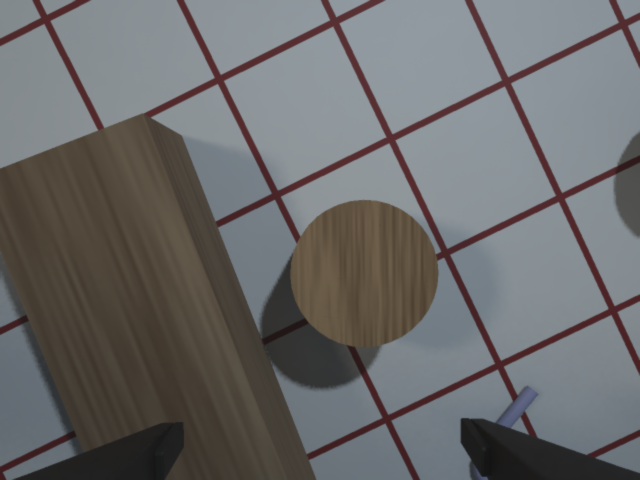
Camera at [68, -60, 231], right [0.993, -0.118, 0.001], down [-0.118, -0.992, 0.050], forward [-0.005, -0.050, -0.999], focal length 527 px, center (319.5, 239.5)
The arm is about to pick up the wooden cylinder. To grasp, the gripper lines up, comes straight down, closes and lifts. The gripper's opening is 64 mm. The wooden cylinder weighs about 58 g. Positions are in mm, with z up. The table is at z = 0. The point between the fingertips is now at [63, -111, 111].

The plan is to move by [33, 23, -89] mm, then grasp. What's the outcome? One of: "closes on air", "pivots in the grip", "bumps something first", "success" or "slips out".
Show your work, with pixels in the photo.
Open fingertips: [317, 275] and [477, 272]
Their height above the table: 21 mm
Way in: a finger hits the wooden cylinder at [312, 290].
Answer: bumps something first

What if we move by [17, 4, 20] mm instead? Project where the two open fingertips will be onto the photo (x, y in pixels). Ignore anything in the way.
[242, 445] and [573, 440]

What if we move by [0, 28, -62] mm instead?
[219, 280] and [403, 278]

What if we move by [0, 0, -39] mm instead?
[216, 380] and [426, 378]
